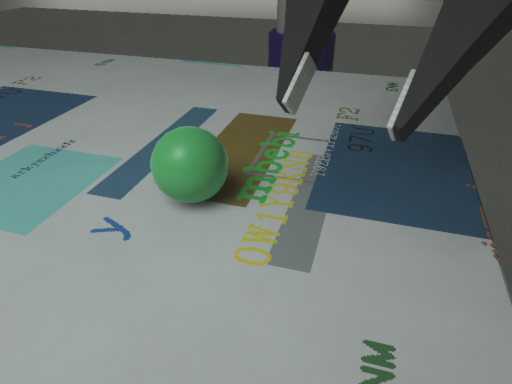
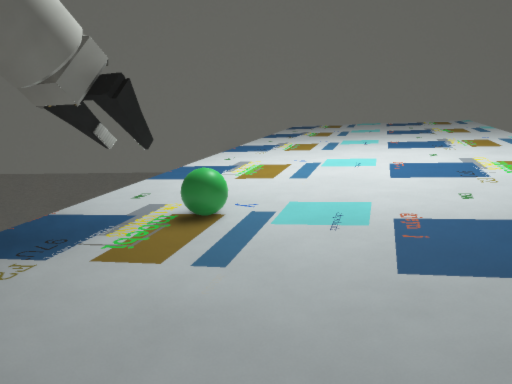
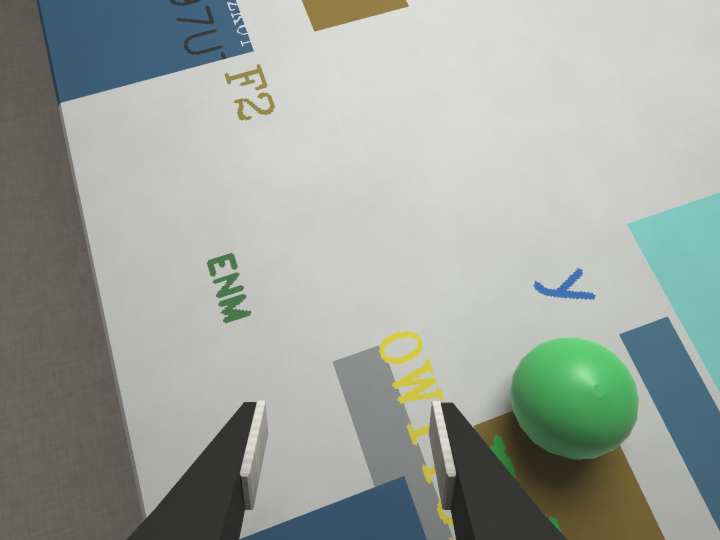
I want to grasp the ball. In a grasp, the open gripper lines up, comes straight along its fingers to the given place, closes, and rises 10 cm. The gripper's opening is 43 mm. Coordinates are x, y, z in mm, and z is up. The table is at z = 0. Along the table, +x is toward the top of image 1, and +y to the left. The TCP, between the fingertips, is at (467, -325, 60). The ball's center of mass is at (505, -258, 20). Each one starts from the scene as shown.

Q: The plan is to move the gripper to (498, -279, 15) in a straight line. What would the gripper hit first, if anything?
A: The ball

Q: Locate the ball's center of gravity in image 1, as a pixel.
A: (189, 165)

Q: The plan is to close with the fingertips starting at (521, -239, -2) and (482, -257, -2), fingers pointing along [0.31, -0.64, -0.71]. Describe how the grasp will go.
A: A finger hits the table on the way in.
